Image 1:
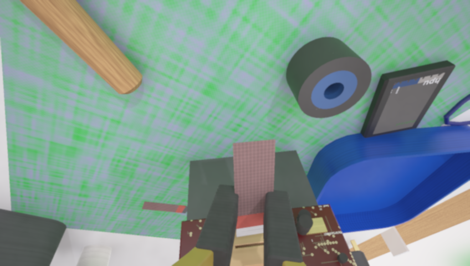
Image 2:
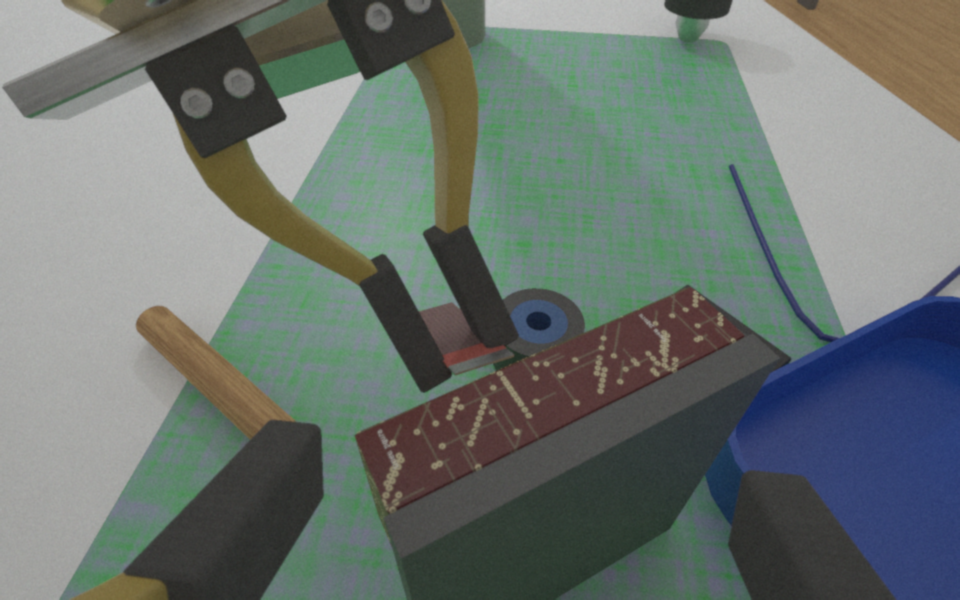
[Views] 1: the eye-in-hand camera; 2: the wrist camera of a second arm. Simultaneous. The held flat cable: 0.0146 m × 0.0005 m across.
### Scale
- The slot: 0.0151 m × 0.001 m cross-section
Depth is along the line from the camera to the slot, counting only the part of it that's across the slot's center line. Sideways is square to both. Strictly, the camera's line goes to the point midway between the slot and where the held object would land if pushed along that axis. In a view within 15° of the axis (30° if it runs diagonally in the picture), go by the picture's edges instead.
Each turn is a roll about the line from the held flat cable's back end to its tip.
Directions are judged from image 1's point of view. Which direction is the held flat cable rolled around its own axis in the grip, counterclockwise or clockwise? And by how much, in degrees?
counterclockwise, 17°
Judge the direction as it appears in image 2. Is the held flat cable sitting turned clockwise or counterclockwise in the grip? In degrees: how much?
clockwise, 17°
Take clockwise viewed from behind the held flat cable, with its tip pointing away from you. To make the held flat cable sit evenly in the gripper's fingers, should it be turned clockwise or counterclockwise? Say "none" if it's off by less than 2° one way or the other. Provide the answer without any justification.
clockwise
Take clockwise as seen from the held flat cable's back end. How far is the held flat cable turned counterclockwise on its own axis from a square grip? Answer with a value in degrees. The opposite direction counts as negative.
17
